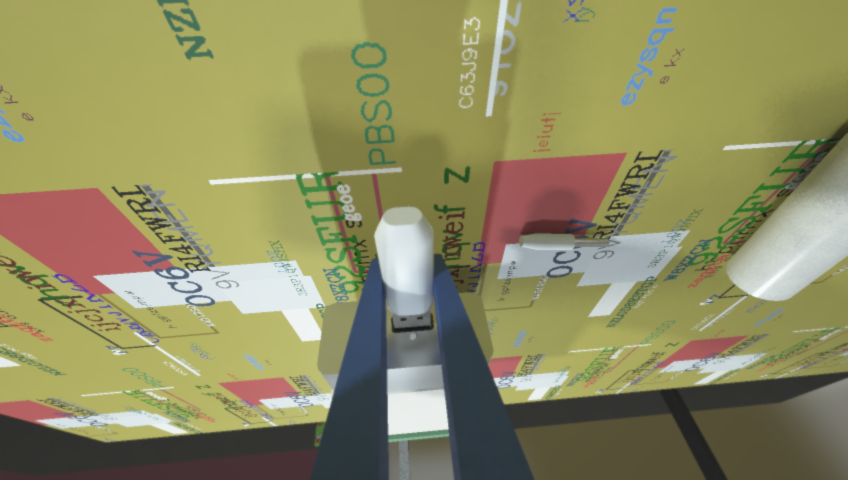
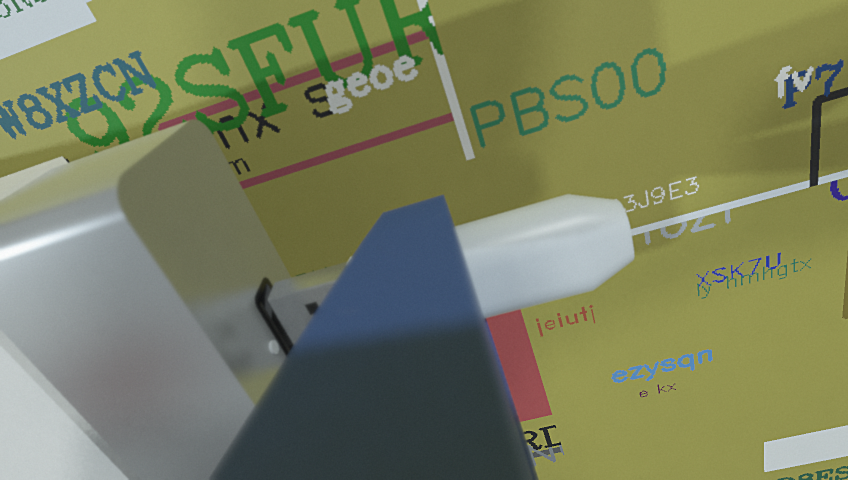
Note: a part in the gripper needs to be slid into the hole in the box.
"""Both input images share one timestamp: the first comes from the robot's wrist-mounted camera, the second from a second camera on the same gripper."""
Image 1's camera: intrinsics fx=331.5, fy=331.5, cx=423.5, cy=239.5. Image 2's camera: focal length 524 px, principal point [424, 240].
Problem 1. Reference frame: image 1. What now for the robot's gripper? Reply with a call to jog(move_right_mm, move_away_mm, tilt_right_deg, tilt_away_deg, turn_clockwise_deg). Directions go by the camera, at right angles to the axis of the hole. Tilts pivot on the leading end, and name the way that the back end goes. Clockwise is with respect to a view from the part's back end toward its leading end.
jog(0.0, 0.0, 0, 0, 0)
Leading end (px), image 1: [412, 320]
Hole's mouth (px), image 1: [412, 322]
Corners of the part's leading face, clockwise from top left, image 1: [394, 316], [429, 313], [430, 325], [394, 328]
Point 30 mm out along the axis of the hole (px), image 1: [407, 270]
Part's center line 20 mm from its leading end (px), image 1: [409, 288]
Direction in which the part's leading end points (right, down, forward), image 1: [0.02, 0.66, 0.75]
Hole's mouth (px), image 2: [281, 324]
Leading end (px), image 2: [288, 322]
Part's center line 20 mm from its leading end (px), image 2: [415, 287]
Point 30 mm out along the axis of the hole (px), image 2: [475, 271]
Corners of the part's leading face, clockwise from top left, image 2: [273, 281], [307, 341], [302, 361], [265, 300]
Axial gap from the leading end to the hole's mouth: 1 mm
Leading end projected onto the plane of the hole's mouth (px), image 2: [281, 324]
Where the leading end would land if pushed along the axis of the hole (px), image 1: [412, 322]
